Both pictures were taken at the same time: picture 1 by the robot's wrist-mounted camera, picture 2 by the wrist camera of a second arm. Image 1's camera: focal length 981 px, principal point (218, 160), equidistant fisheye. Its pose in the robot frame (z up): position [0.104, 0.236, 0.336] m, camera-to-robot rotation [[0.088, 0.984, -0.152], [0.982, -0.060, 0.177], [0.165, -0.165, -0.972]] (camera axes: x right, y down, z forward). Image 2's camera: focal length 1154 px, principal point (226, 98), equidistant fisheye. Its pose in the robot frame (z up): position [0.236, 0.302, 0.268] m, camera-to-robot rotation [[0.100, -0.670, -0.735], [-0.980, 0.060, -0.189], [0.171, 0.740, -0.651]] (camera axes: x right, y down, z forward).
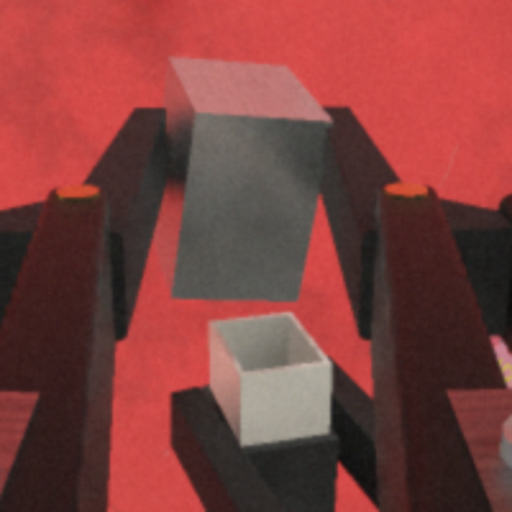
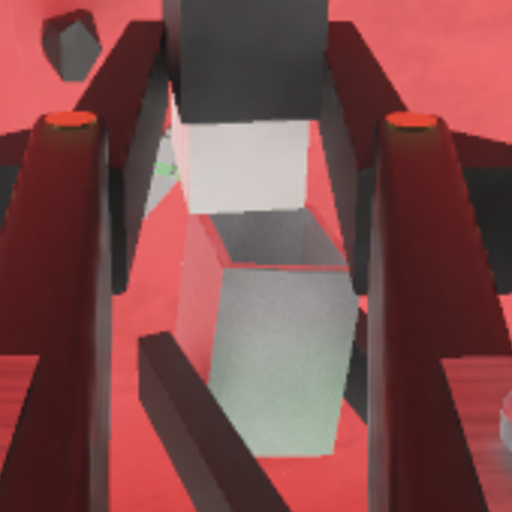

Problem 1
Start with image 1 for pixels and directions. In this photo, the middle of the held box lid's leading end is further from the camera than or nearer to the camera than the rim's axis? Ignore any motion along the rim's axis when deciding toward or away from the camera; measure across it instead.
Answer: Further

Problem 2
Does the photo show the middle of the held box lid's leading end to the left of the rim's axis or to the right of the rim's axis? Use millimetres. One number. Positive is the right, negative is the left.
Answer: -8.3

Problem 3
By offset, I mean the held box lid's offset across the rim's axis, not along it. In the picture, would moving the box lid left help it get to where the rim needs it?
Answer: No

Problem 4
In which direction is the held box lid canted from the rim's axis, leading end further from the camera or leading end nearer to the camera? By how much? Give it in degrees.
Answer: 6 degrees further

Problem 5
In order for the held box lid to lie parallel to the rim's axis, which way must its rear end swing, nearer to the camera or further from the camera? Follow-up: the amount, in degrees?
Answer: 6 degrees further

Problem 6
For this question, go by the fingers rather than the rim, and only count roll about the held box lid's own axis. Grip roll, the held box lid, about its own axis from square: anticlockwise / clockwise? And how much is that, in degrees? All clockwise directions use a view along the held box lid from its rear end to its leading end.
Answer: 12 degrees anticlockwise

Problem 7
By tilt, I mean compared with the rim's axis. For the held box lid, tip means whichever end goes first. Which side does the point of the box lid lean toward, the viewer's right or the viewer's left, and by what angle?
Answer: The viewer's left, 9°

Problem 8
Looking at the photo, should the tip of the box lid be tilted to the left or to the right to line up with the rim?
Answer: To the right.

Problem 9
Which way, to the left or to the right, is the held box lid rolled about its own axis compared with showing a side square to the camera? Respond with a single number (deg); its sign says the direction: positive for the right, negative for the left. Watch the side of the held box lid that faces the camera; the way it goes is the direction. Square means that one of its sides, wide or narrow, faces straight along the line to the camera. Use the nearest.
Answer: 15
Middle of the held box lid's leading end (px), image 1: (218, 260)
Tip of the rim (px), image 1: (267, 341)
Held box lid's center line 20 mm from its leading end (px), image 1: (235, 151)
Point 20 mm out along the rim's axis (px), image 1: (268, 231)
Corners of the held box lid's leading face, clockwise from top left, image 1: (147, 222), (259, 226), (297, 302), (170, 300)
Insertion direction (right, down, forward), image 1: [0.01, 0.97, 0.26]
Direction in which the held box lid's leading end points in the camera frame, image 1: [-0.14, 0.92, 0.37]
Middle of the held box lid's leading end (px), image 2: (272, 233)
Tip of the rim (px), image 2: (234, 173)
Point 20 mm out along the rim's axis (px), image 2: (231, 291)
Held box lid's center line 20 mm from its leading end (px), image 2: (256, 350)
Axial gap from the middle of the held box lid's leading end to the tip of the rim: 13.7 mm
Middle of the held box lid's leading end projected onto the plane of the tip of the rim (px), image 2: (276, 152)
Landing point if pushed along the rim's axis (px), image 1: (219, 333)

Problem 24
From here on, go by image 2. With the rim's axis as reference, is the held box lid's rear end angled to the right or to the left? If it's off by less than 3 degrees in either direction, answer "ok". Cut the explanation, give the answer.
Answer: Left

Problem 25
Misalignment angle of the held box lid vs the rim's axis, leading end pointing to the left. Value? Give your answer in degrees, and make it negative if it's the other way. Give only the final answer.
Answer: -5
